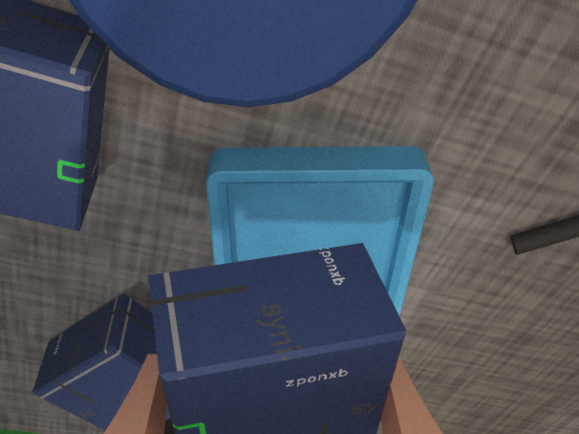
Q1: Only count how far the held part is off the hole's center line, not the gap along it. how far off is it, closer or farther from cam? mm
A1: closer, 19.0 mm

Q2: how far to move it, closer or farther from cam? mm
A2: farther, 19.0 mm

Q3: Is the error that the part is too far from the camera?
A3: No

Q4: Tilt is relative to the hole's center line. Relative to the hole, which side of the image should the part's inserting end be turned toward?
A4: Right

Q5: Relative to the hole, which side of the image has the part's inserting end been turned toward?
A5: Left

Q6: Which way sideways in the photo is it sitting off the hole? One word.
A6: left

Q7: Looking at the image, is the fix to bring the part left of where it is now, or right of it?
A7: The fix is to bring it right.

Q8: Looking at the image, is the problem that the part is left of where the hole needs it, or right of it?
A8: It's left of it.
